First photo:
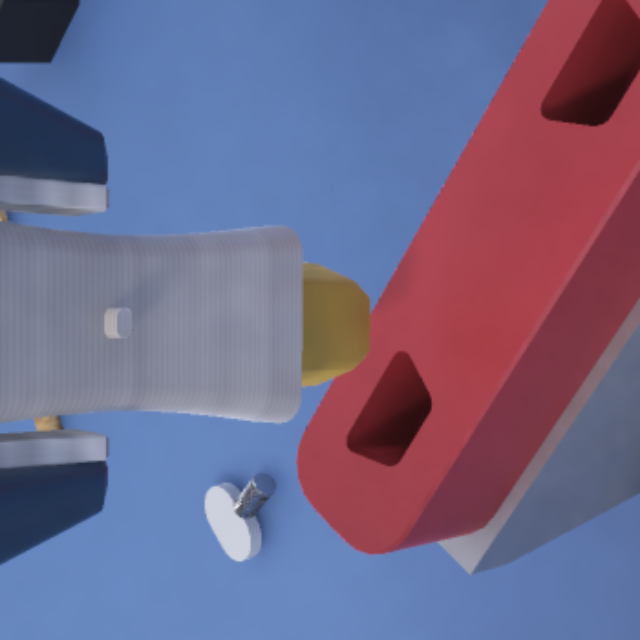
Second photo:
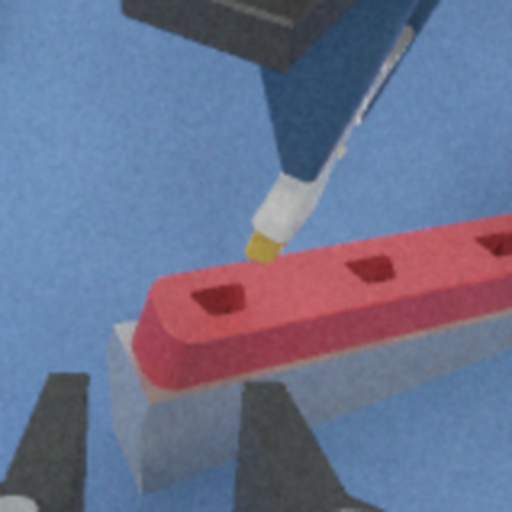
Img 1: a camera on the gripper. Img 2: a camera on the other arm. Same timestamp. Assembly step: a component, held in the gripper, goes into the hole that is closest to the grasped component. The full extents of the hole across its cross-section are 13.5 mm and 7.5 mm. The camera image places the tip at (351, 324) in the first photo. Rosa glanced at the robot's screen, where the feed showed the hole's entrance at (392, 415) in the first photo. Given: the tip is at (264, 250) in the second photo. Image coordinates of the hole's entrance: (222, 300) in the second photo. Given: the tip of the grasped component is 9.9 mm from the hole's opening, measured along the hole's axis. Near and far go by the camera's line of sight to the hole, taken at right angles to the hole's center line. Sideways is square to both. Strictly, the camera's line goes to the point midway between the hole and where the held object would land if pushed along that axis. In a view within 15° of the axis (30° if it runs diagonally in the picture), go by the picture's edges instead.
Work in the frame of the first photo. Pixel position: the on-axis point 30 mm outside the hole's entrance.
(185, 426)
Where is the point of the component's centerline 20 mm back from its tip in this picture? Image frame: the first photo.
(208, 323)
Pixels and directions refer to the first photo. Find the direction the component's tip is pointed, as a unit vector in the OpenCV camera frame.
[0.58, -0.01, 0.81]
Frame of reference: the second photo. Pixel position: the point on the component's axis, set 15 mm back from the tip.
(289, 204)
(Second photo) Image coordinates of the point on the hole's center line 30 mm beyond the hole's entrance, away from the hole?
(269, 203)
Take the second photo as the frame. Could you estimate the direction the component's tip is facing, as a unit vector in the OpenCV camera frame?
[-0.23, 0.63, 0.74]
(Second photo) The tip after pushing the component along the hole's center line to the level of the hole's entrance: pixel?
(249, 279)
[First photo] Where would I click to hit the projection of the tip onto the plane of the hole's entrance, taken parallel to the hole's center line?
(408, 328)
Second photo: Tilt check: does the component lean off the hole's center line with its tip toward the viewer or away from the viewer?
away
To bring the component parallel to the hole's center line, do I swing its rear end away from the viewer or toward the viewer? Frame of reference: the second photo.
away
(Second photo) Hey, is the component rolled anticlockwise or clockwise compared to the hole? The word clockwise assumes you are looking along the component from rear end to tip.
anticlockwise
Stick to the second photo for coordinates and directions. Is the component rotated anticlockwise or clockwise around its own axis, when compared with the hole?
anticlockwise
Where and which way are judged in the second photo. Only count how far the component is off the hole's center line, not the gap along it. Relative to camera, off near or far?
Far
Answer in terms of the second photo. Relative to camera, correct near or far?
Near
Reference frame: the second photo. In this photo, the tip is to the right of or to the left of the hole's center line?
right
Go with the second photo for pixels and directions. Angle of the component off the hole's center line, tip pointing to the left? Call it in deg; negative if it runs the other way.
1
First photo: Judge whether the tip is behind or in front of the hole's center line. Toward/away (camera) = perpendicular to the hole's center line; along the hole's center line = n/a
in front
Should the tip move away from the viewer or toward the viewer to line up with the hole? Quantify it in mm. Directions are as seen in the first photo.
2 mm away
